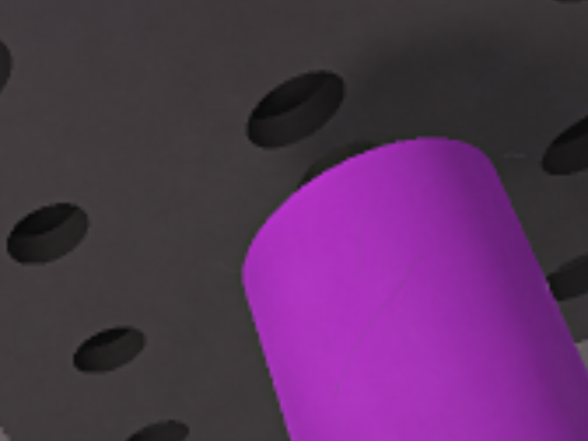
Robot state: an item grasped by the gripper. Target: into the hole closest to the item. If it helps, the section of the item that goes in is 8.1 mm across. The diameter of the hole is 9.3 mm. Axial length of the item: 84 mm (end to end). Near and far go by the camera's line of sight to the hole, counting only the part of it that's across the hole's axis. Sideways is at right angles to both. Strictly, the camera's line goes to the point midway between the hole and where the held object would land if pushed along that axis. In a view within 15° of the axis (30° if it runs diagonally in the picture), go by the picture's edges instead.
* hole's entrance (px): [294, 111]
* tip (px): [341, 175]
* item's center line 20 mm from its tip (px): [396, 324]
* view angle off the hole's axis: 49°
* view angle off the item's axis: 47°
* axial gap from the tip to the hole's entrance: 10.0 mm
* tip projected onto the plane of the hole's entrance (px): [314, 103]
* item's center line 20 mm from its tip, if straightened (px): [400, 334]
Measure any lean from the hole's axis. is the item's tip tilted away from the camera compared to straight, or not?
yes
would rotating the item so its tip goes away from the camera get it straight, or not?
no
